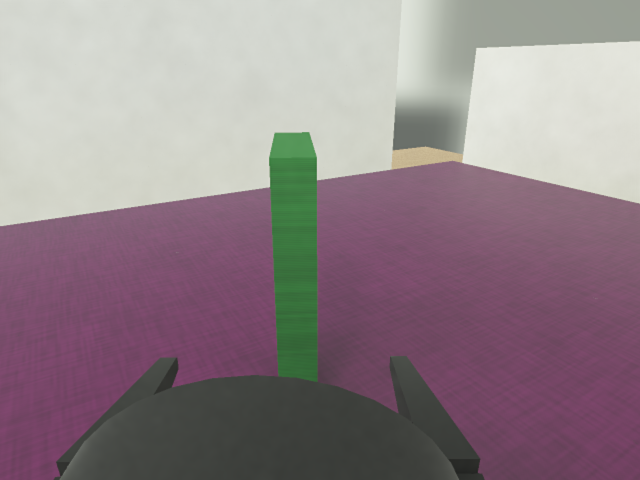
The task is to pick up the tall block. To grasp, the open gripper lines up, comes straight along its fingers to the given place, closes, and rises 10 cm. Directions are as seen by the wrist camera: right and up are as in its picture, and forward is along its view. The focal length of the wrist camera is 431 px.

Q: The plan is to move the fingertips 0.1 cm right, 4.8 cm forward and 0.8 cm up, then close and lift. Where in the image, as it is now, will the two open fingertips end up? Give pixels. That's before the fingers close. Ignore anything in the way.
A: [217, 311] and [373, 311]

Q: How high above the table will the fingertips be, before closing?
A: 4.7 cm

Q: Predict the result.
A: It's held firmly, and lifts cleanly.
